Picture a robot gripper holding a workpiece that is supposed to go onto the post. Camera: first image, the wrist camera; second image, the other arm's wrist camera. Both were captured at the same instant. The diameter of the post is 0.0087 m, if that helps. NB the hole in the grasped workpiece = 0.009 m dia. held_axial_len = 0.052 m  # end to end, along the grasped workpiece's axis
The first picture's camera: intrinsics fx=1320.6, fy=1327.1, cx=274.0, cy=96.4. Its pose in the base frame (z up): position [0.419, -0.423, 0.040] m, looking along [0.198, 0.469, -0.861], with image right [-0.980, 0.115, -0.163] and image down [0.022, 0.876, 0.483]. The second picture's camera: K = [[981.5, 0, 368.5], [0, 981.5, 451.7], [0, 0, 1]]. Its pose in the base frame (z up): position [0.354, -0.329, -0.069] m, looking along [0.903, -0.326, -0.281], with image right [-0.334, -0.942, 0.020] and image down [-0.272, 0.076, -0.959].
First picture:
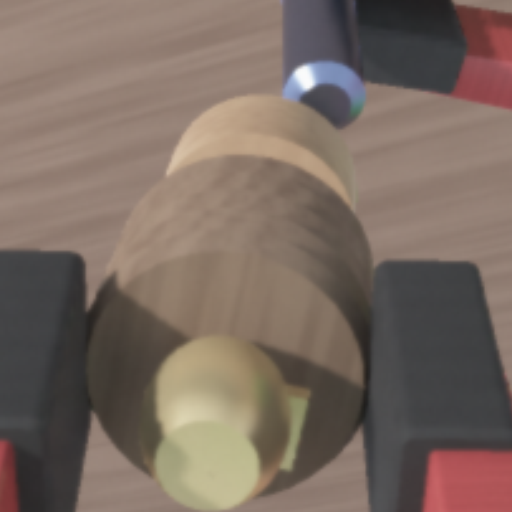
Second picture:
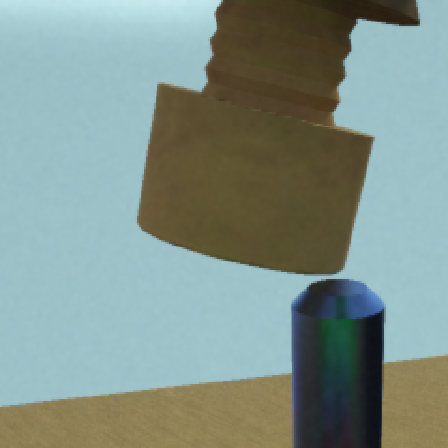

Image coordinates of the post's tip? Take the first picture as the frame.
(324, 105)
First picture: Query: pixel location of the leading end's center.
(263, 183)
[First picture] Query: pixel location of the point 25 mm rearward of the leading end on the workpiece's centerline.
(242, 288)
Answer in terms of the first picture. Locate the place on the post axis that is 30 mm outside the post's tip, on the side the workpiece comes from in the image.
(336, 293)
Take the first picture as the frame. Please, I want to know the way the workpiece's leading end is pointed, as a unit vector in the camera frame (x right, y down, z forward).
[0.06, -0.31, 0.95]
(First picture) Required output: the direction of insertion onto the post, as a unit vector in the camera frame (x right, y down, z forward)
[0.00, -0.52, 0.85]
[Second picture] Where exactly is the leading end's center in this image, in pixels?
(241, 246)
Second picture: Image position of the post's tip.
(338, 287)
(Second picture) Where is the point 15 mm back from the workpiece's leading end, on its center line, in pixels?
(273, 82)
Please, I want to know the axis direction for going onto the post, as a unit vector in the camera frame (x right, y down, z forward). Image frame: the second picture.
[-0.02, 0.90, 0.44]
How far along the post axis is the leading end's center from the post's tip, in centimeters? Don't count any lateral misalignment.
0.25 cm
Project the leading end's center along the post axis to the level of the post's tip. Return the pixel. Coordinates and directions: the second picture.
(243, 272)
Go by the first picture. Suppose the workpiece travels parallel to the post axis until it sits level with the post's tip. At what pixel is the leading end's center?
(263, 169)
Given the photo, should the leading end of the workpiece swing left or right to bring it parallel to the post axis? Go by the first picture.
left
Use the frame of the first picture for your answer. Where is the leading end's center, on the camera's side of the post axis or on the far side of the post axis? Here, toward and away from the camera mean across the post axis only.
far side
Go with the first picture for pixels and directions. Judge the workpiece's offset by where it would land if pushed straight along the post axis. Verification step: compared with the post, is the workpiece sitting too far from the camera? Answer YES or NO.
YES
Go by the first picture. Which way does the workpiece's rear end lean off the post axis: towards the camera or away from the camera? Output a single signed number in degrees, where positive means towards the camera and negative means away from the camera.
+14
